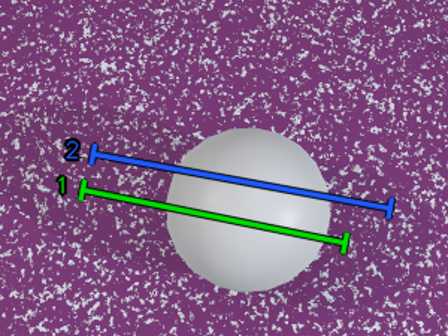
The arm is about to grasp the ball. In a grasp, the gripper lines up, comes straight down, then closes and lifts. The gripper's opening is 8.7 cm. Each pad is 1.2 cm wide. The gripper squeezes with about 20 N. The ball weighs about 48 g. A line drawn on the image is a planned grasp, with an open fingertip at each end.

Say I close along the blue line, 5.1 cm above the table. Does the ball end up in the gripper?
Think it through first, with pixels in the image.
Open fingertips: (93, 154) and (390, 208)
Way in: clear.
The fingers overlap it by 0.2 cm from their tips.
They meet a corner or a slope.
That's too steep for friction to hold.
Answer: No
